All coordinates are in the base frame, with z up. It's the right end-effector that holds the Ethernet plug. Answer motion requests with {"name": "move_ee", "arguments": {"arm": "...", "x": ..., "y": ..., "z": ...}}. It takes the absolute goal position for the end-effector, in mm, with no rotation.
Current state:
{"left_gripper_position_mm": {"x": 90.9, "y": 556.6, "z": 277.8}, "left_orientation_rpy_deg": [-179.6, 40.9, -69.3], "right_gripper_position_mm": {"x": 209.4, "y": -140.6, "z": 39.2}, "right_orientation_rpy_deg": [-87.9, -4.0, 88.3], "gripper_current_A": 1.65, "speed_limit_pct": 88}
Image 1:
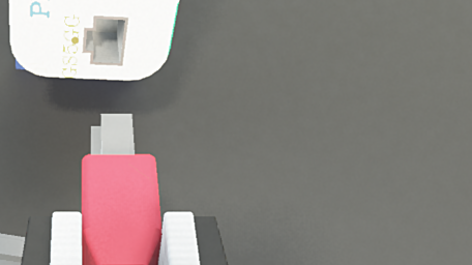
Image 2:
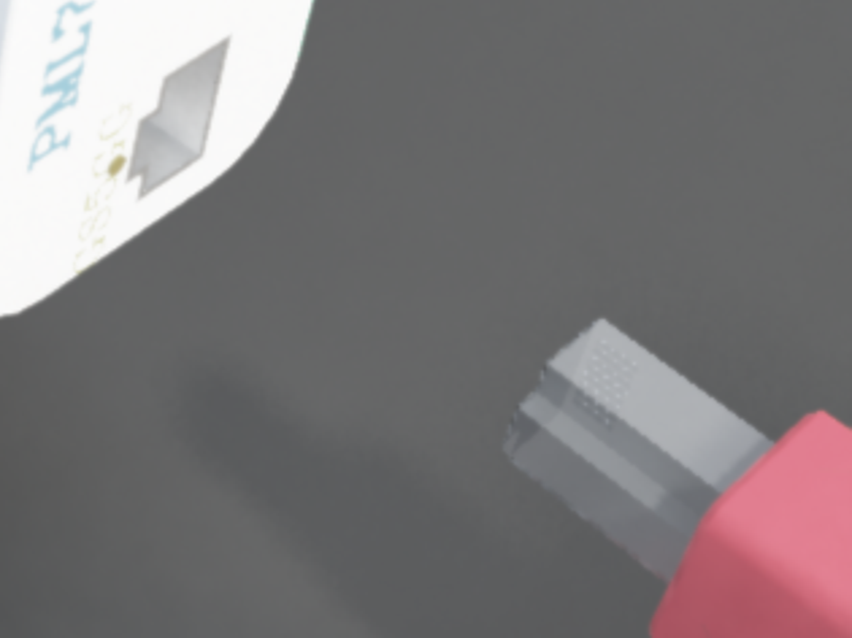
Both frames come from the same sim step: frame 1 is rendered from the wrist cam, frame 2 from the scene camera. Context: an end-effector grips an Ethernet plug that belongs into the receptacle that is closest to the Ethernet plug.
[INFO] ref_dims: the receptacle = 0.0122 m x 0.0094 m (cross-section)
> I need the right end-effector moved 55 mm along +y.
{"name": "move_ee", "arguments": {"arm": "right", "x": 209.4, "y": -85.6, "z": 39.2}}
